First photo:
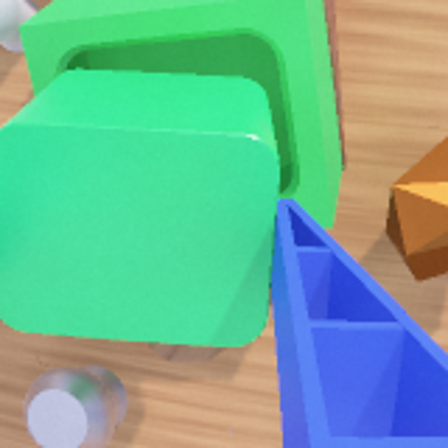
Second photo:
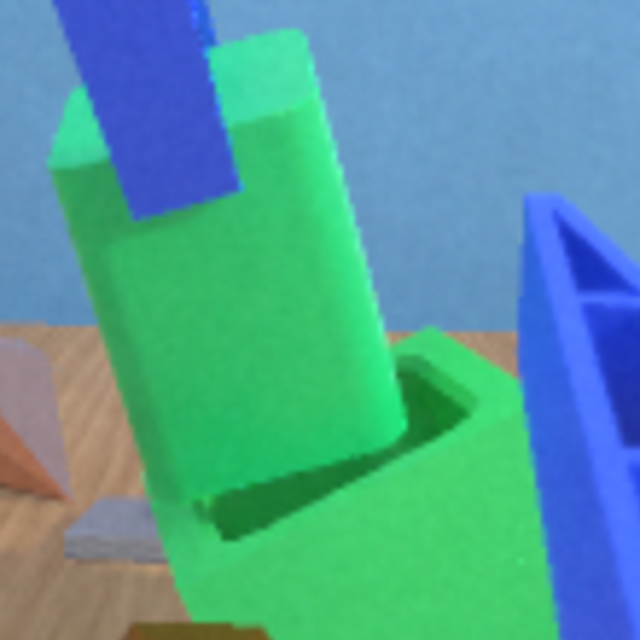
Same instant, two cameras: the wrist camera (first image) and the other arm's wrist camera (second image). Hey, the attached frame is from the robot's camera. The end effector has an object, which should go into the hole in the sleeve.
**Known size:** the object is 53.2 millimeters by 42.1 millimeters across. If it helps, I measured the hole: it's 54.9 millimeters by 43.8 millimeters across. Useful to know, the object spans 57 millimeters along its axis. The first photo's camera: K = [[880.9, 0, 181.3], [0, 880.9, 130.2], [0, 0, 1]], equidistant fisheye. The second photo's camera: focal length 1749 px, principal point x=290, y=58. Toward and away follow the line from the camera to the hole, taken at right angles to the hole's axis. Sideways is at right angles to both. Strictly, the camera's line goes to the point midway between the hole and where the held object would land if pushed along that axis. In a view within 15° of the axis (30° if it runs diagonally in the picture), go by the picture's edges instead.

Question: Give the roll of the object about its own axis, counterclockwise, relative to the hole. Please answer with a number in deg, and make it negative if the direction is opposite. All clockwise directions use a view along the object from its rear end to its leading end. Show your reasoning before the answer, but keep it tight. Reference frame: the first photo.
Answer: Across its leading end, its midline runs from x=49, y=151 to x=264, y=163
Matched to the hole, that would run from x=51, y=171 to x=264, y=143
So it's rolled about 11° clockwise
Answer: -11

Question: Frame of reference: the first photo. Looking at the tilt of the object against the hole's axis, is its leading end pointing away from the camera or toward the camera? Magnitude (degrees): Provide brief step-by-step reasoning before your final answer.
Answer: Leading end at x=155, y=157
50 mm back along its center line: x=133, y=227
If it were straight, that would be at x=91, y=263
The difference has a component of 48.7 px toward the camera
At about 4.2 px/mm, that's 48.7 / 4.2 = 11.6 mm
Its rear end leans asin(11.6 / 50) = 13° that way, so its leading end points away from the camera
Answer: away, 13 degrees

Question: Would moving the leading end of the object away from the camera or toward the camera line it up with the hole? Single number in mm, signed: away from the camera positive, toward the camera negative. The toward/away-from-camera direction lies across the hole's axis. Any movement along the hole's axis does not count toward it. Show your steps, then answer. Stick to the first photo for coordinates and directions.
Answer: The first photo: leading end at x=155, y=157, hole at x=176, y=127
The second photo: leading end at x=274, y=405, hole at x=321, y=439
Let g be the gap along the axis, d the offset away from the first photo's camera, and s the offset to the right in the first photo
s ≈ -0.4 mm
In the first photo it looks 8.8 mm out along the axis: 0.45 g + 0.89 d = 8.8
In the second photo it looks 8.5 mm out along the axis: 0.96 g + 0.15 d - 0.22 s = 8.5
Solving: g = 7.8 mm, d = 5.9 mm
Answer: -5.9

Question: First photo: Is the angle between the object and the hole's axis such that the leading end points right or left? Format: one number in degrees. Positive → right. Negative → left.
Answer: -4

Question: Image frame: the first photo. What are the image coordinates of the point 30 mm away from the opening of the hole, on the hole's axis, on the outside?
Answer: x=143, y=180

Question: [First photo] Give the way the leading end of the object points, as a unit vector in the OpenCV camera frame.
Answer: [0.06, -0.24, 0.97]

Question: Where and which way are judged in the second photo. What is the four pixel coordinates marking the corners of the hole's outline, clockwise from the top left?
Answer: x=187, y=463, x=400, y=353, x=479, y=411, x=223, y=546

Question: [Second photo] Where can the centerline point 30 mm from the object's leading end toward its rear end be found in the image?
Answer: x=227, y=243

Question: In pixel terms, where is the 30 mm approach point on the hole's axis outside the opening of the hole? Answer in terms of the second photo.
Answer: x=244, y=279

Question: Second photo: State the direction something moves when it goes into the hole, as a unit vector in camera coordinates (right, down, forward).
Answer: [0.43, 0.90, 0.07]

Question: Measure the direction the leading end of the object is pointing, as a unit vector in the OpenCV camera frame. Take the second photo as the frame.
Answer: [0.26, 0.94, 0.24]

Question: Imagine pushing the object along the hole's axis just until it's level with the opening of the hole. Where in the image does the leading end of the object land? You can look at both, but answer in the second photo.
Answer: x=294, y=446

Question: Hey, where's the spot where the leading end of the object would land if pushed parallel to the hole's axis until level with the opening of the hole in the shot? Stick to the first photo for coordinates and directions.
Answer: x=163, y=144
